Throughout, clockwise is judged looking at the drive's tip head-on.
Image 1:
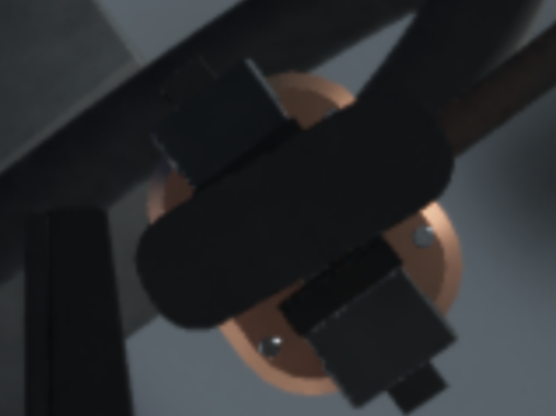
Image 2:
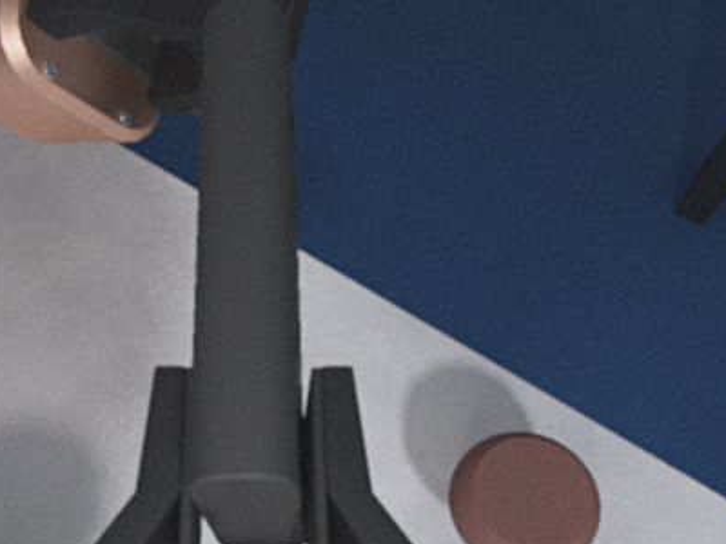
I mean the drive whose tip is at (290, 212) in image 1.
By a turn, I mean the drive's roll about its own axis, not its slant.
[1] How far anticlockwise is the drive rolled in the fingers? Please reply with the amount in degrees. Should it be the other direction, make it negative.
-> -6
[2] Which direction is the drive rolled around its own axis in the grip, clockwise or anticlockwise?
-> clockwise
